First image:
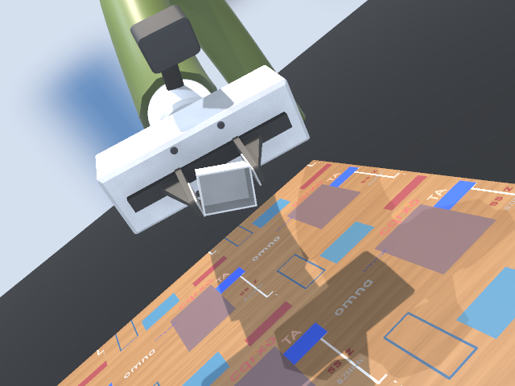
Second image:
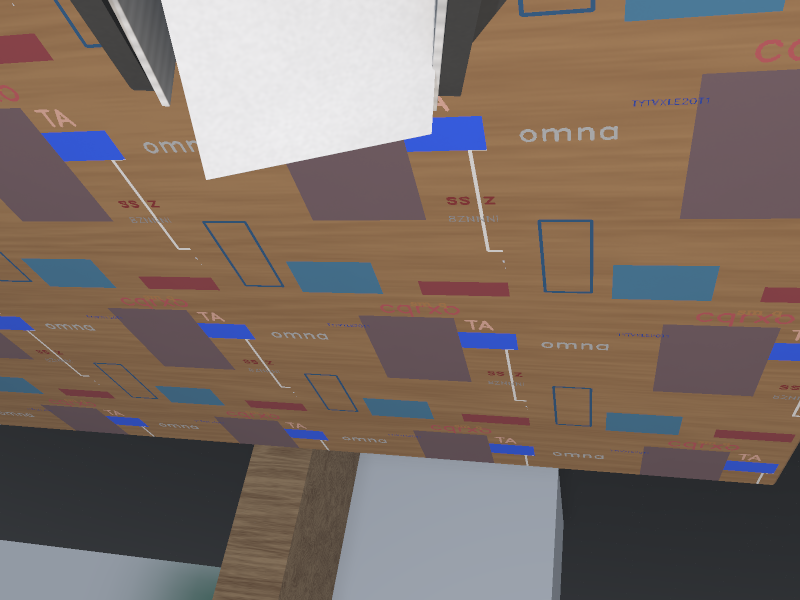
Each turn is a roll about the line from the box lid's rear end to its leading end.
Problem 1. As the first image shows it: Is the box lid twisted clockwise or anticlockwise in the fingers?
Clockwise

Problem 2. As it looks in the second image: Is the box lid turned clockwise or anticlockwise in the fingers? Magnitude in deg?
Anticlockwise, 19 deg

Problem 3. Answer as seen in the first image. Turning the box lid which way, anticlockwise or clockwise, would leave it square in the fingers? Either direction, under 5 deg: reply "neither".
Anticlockwise

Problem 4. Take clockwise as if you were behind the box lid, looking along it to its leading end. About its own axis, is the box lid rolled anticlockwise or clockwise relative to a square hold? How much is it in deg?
Anticlockwise, 19 deg
